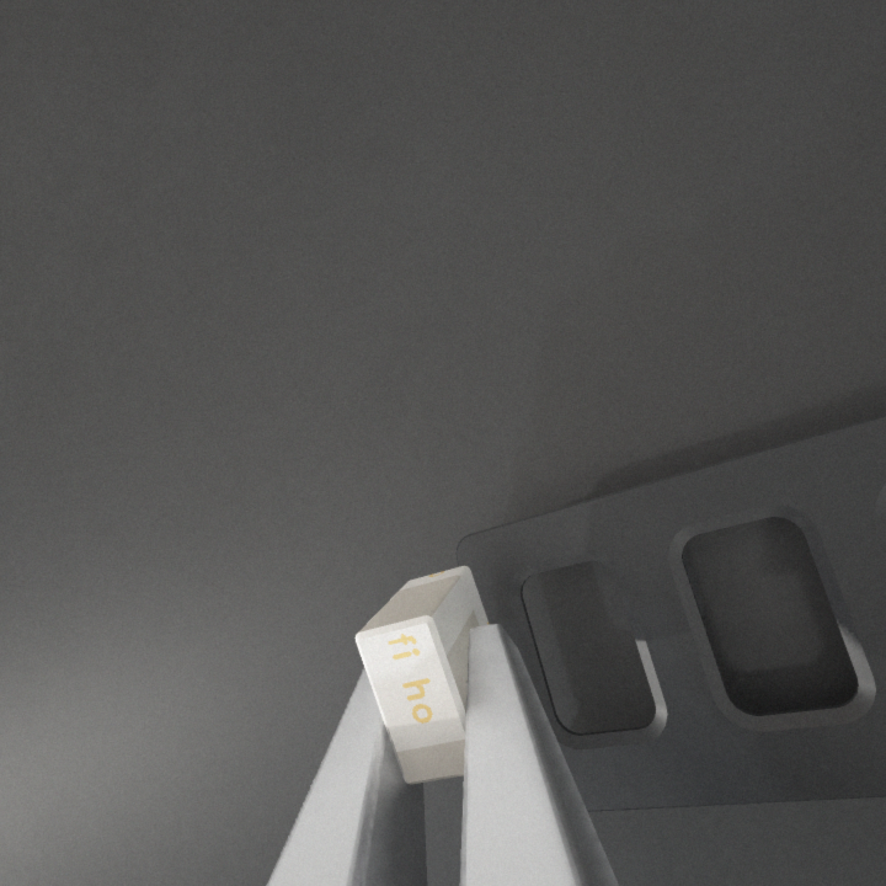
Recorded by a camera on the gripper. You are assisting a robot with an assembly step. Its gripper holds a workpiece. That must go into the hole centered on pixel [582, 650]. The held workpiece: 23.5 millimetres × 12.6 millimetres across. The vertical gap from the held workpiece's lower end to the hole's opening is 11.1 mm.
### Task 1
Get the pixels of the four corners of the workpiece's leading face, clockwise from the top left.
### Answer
(411, 583), (466, 568), (506, 684), (450, 696)
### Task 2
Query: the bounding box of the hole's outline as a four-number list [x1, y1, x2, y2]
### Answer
[512, 556, 661, 740]
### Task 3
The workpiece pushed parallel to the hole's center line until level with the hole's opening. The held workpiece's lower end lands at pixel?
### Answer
(484, 619)
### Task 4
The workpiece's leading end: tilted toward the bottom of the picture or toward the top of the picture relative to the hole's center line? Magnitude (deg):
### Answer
Up, 8°
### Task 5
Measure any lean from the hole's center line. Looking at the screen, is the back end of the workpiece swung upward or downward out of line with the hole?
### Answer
downward
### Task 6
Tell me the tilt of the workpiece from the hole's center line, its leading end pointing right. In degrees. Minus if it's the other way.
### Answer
-13
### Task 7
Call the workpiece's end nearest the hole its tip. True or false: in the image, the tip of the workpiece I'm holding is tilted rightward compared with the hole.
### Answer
False
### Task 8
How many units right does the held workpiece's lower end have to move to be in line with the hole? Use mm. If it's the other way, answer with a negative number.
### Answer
19.5
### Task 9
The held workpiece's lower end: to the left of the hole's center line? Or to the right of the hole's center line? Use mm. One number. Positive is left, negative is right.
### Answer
19.5
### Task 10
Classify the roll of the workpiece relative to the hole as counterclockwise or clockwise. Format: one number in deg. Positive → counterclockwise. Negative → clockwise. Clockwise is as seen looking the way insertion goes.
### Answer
-1
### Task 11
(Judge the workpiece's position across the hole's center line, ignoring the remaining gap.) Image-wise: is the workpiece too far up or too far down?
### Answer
Too far up
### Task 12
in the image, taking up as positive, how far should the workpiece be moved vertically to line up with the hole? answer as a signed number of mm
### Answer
-3.1 mm
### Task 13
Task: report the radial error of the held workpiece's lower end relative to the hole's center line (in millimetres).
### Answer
19.7 mm
